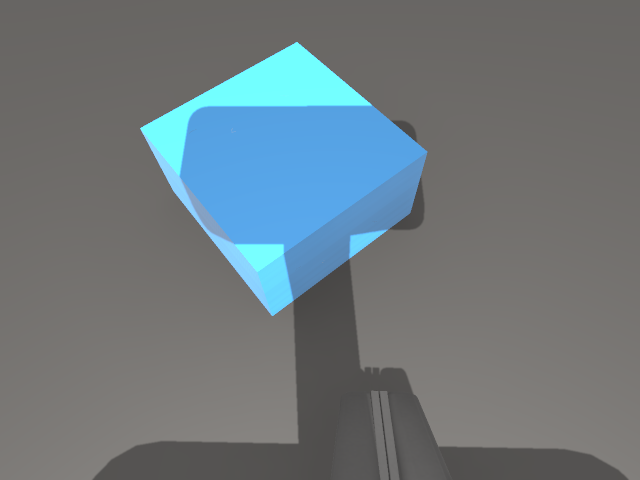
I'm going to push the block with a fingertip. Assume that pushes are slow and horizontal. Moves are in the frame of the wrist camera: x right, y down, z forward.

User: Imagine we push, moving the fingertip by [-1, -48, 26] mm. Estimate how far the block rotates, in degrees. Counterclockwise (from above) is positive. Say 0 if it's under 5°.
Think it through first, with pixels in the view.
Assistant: The push goes from [378, 398] to [361, 193].
In the view, it goes mostly up.
The center of mass is at [285, 173]. Projected to the push's height, it's at [286, 183].
The push's line passes right of the center of mass.
Pushing up, right of the center of mass, turns it counterclockwise.
Answer: 19

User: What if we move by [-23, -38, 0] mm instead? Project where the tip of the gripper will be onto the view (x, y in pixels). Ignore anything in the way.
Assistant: [274, 226]

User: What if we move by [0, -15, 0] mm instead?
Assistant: [378, 331]
